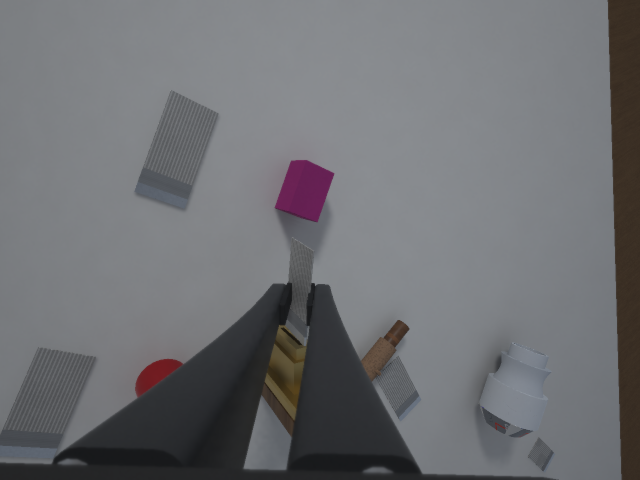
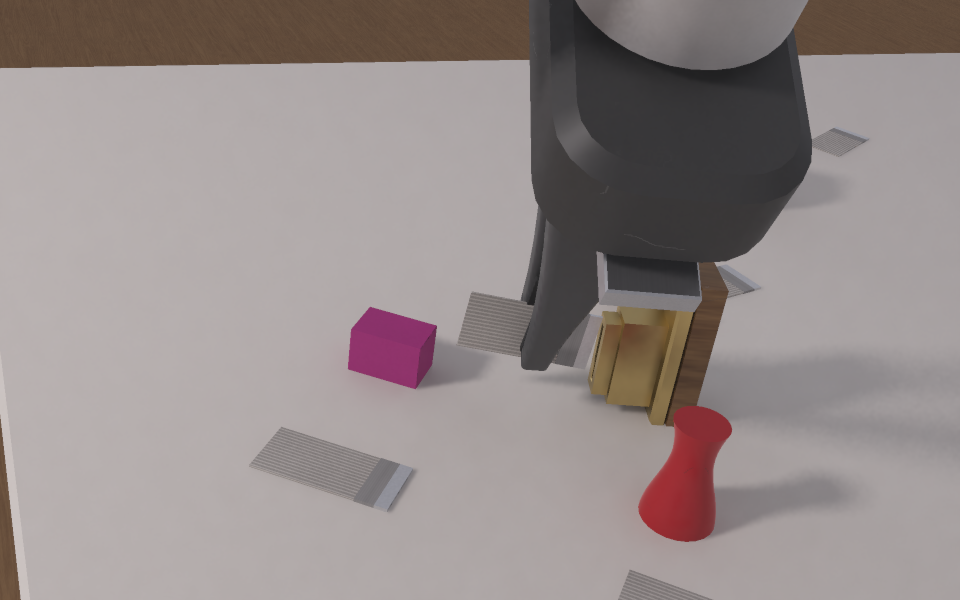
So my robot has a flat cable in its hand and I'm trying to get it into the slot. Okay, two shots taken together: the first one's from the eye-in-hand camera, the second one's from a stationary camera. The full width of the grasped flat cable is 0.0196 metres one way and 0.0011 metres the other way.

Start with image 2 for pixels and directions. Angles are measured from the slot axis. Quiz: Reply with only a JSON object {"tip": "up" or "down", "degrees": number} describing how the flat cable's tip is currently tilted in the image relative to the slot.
{"tip": "down", "degrees": 6}
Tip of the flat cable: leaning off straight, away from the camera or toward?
Away
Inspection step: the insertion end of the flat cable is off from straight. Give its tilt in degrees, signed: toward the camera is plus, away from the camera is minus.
-2°
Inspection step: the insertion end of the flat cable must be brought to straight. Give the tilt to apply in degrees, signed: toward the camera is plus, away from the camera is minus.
2°
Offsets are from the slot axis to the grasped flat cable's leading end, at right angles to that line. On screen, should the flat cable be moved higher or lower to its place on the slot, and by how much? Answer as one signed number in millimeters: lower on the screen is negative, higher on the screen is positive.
-3 mm
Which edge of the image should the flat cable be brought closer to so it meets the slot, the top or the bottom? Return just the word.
bottom
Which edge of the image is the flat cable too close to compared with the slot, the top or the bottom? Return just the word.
top
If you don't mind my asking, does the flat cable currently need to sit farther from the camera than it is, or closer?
farther
